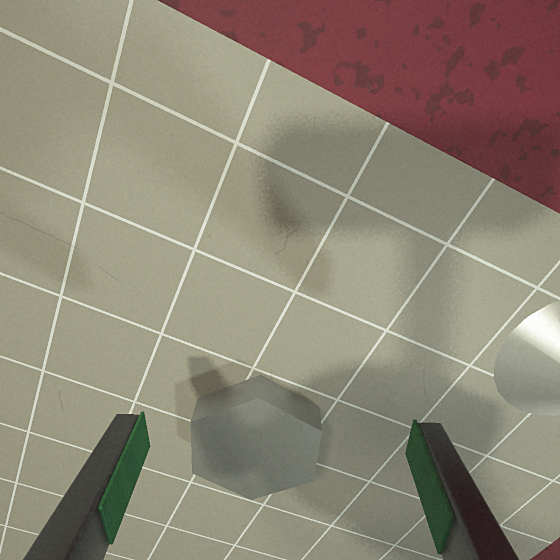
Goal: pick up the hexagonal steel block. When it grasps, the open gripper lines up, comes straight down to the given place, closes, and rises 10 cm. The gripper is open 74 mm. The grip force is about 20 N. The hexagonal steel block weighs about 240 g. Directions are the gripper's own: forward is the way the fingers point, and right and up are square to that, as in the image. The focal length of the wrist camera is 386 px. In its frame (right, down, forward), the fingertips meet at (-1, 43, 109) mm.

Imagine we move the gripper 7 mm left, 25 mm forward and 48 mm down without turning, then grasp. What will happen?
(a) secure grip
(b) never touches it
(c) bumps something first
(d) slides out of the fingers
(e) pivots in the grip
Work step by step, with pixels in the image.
Open fingertips: (167, 467) and (353, 472)
Their height above the table: 20 mm
Way in: clear.
Between the pads: nothing. They close 6 mm short of it.
Answer: b
